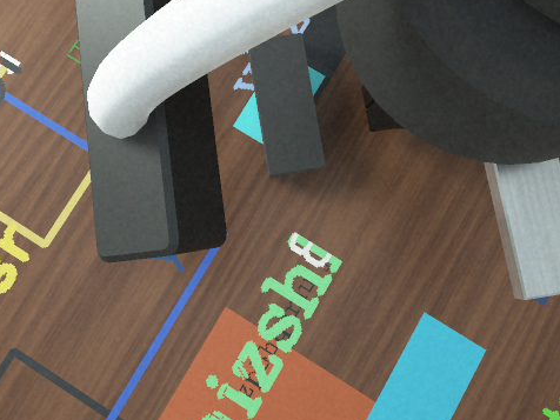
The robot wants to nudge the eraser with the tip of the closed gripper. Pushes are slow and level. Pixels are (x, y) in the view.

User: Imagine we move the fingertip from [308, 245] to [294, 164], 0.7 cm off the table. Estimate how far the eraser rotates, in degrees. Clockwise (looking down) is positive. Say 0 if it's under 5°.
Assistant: 0
